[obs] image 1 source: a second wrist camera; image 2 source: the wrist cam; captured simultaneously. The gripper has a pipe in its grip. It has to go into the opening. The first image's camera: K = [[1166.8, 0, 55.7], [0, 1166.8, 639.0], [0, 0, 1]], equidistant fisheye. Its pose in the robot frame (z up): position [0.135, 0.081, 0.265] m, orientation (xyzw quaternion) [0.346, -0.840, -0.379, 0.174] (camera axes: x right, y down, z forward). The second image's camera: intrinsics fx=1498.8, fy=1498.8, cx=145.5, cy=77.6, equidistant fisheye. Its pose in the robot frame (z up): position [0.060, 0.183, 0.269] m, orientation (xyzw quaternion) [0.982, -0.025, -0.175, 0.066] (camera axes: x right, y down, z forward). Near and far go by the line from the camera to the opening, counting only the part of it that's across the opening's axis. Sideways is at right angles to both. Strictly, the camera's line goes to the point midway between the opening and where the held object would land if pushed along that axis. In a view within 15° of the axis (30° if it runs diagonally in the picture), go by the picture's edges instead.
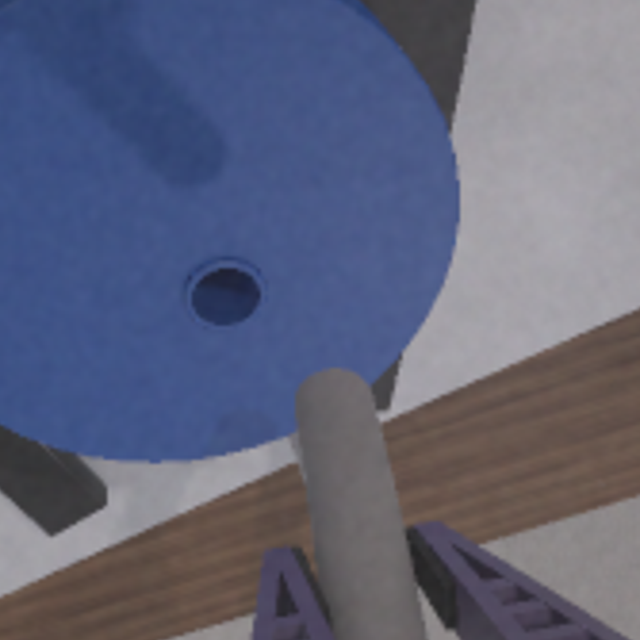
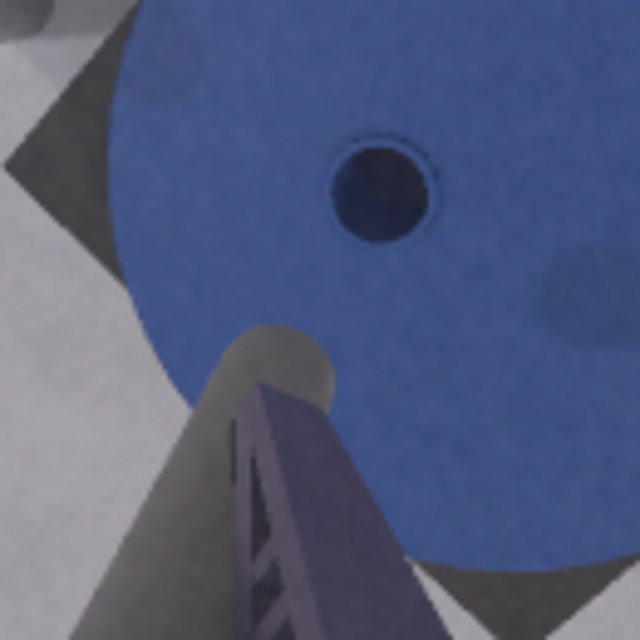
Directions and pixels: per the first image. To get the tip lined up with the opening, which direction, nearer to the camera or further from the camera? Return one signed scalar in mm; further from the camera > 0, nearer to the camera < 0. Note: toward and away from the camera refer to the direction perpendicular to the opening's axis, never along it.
1.2
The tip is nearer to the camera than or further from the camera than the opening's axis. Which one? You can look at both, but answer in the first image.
Nearer
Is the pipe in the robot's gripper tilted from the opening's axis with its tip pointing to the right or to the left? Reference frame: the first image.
Right
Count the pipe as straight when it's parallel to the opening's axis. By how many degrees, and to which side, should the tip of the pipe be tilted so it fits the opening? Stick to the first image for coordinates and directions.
4° to the left
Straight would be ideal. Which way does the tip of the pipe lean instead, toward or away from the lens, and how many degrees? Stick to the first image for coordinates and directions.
Away from the lens, 7°
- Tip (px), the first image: [333, 402]
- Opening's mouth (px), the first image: [226, 297]
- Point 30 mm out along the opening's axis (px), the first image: [249, 387]
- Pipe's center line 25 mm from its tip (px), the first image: [350, 490]
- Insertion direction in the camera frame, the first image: [-0.03, -0.76, 0.65]
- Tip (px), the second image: [275, 380]
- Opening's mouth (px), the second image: [379, 195]
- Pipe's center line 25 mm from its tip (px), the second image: [244, 458]
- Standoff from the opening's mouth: 41.6 mm
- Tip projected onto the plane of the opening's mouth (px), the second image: [352, 284]
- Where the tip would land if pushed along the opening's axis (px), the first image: [289, 273]
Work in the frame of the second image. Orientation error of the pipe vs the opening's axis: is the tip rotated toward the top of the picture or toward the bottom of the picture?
Down
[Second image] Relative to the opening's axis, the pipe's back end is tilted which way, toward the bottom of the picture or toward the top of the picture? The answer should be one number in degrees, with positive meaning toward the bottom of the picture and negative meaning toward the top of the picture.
-2
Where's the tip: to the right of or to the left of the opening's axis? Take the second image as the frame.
Left
